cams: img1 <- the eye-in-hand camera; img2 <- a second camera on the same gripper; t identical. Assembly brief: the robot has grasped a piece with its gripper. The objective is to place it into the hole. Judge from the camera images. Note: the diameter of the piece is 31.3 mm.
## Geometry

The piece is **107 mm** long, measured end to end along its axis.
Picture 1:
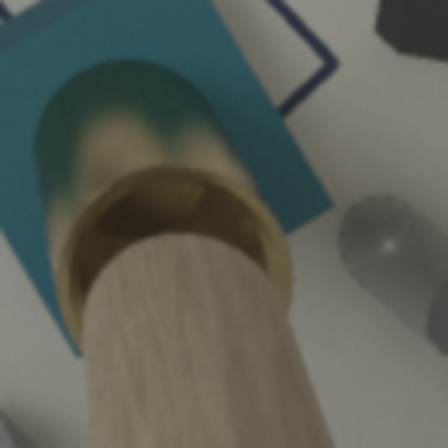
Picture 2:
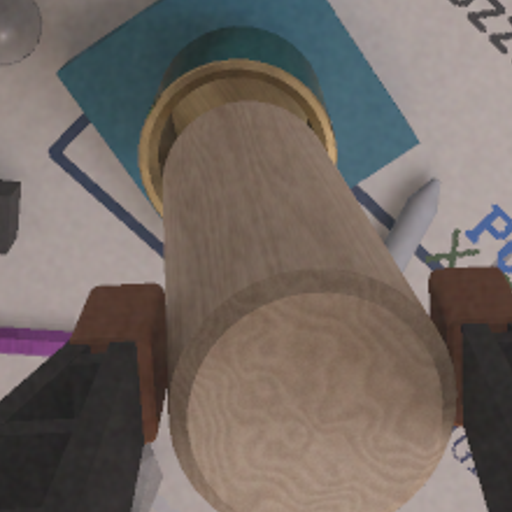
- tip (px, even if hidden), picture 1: (183, 328)
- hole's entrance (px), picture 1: (175, 282)
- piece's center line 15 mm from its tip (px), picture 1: (196, 387)
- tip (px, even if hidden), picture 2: (246, 182)
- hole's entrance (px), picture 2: (238, 158)
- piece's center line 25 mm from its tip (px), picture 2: (257, 216)
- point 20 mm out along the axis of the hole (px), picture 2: (236, 183)
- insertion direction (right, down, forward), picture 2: [-0.06, -0.23, 0.97]
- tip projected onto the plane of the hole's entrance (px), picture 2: (247, 162)
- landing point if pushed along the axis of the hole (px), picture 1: (165, 276)
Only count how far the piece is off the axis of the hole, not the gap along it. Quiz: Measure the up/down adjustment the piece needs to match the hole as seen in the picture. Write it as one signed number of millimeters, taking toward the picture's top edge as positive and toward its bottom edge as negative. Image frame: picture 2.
+0.9 mm
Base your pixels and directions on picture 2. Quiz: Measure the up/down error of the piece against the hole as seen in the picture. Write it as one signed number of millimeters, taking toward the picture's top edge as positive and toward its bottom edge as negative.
-0.9 mm
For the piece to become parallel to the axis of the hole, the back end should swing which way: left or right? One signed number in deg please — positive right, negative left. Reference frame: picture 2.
-4.3
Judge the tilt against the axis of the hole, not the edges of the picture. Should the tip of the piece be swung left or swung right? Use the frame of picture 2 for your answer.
It should be swung right.
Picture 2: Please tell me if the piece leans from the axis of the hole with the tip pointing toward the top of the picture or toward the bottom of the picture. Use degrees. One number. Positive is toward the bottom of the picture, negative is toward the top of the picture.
0.7
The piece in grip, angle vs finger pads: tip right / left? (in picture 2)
left
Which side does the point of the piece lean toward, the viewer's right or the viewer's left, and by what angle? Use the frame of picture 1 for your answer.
The viewer's right, 4.2°
